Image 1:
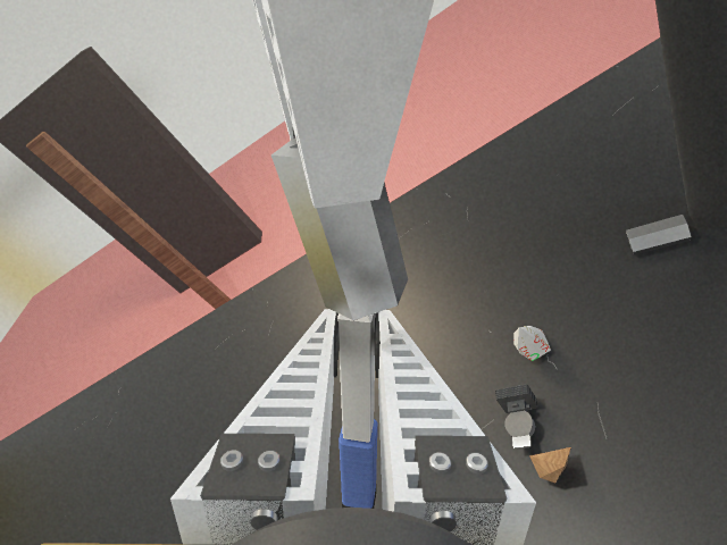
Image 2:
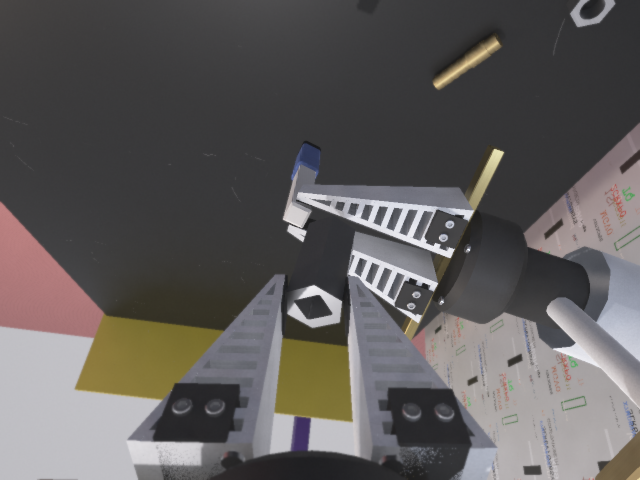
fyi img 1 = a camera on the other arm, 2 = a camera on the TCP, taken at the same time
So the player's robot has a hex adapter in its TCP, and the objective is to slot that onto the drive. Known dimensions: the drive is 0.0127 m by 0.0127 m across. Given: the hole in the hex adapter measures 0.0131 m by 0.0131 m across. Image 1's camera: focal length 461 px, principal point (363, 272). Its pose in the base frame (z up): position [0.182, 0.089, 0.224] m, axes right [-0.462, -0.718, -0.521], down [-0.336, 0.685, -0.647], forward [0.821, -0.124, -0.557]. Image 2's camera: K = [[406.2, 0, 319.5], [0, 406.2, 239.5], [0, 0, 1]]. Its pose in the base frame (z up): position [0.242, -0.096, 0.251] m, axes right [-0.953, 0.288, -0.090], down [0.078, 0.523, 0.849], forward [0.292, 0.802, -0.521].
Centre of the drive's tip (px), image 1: (357, 306)
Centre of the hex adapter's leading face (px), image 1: (367, 294)
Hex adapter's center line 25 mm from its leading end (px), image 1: (346, 223)
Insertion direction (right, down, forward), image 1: [0.00, 0.82, 0.58]
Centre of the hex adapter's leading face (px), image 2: (331, 236)
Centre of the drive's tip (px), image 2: (296, 216)
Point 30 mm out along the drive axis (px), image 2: (292, 239)
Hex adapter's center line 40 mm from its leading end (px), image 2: (317, 291)
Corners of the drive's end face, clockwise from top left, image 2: (292, 204), (309, 212), (301, 227), (284, 219)
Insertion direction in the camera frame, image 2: [0.03, -0.45, 0.89]
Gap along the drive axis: 21.3 mm
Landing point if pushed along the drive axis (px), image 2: (331, 219)
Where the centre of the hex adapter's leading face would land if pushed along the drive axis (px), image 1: (367, 343)
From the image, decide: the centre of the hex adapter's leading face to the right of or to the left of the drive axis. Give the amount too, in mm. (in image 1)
Right, 3.5 mm
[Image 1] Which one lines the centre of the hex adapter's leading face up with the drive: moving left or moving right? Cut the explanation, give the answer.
Left
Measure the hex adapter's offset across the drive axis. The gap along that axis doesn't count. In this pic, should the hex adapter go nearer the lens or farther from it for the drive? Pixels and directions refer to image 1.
Farther
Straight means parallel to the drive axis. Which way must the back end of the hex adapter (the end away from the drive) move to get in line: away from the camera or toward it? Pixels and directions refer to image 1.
Toward it
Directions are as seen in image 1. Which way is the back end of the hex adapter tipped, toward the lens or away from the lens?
Away from the lens
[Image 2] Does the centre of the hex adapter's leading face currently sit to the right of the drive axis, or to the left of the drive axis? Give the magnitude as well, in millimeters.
Right, 19.8 mm
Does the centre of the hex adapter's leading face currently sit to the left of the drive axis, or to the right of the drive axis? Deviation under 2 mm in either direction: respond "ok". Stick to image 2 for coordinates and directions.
Right
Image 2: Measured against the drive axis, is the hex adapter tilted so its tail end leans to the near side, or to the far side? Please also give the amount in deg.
Far side, 13°
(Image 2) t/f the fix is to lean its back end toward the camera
true
